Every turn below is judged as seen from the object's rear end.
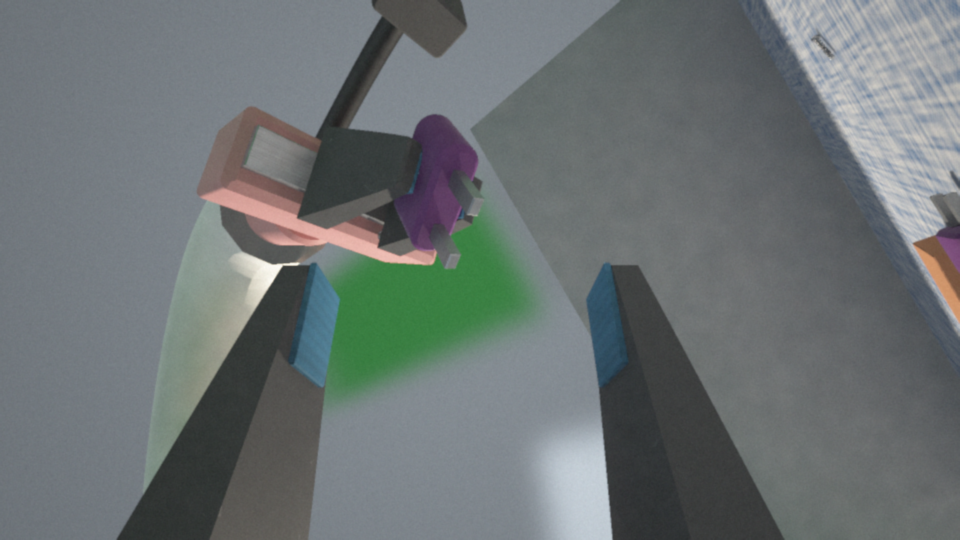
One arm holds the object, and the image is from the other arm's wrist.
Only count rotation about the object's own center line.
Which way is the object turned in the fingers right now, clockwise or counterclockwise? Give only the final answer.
clockwise
